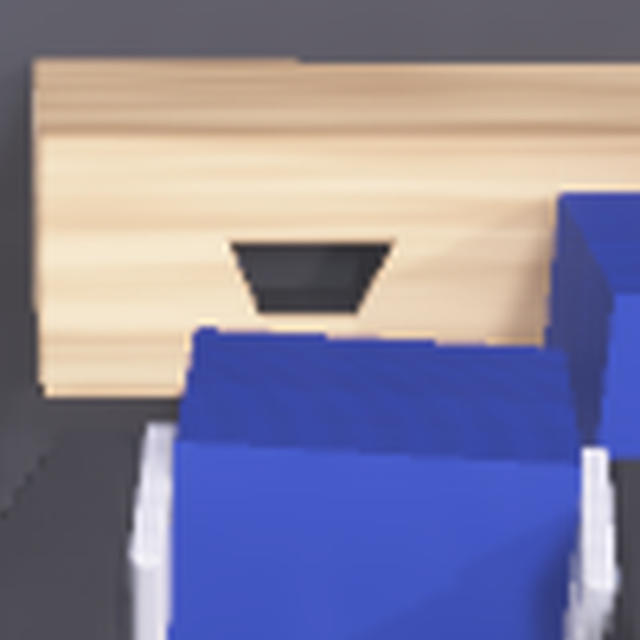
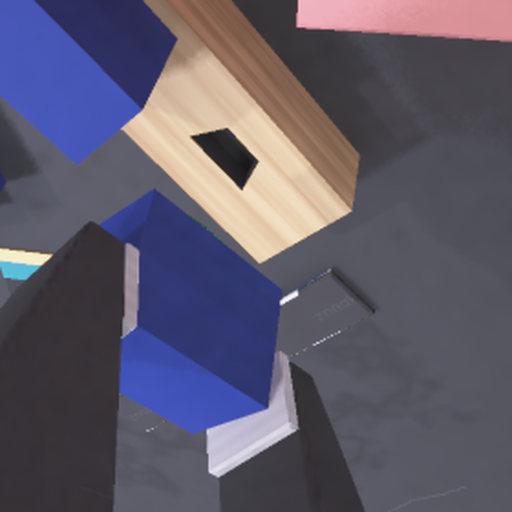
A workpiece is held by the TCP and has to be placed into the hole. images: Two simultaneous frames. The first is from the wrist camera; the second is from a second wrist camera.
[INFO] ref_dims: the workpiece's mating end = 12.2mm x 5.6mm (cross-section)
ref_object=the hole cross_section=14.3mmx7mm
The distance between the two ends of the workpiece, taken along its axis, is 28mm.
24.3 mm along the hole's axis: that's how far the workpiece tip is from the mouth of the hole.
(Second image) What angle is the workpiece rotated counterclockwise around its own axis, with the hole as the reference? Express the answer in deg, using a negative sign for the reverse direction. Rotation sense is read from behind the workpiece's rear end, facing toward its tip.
-1
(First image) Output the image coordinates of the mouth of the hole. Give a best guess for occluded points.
(310, 278)
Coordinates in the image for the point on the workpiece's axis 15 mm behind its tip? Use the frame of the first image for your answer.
(372, 485)
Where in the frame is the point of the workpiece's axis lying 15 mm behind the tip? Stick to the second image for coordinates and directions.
(177, 309)
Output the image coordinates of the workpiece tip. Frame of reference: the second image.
(193, 233)
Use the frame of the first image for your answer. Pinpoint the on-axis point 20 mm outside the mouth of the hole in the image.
(340, 381)
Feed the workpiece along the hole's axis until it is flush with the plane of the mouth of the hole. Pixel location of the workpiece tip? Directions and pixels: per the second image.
(222, 146)
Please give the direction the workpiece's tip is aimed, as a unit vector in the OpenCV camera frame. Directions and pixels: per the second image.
[0.12, -0.84, 0.52]
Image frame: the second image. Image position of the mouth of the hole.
(229, 154)
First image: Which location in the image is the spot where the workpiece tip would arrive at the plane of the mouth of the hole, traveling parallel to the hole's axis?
(332, 279)
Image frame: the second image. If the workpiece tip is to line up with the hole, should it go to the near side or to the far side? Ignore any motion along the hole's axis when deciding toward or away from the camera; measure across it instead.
Far side
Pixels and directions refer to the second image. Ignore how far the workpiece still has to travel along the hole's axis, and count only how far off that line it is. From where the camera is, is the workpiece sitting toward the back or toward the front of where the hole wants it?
front
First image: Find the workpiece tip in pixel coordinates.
(372, 405)
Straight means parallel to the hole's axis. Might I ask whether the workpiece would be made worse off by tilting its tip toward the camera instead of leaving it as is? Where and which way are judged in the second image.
Yes
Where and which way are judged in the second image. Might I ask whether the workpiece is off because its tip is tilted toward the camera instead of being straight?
Yes
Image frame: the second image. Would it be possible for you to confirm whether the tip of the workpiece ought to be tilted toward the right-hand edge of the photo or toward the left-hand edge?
It ought to be tilted toward the right-hand edge.
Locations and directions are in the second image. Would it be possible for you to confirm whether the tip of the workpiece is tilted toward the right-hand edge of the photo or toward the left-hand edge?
It is tilted toward the left-hand edge.
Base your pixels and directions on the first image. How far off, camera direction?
1 mm too far from the camera.
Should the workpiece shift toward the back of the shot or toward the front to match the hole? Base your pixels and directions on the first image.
Toward the front
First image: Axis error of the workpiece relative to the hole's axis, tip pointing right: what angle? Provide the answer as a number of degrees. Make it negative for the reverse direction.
7
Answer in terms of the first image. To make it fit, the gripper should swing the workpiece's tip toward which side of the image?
Left
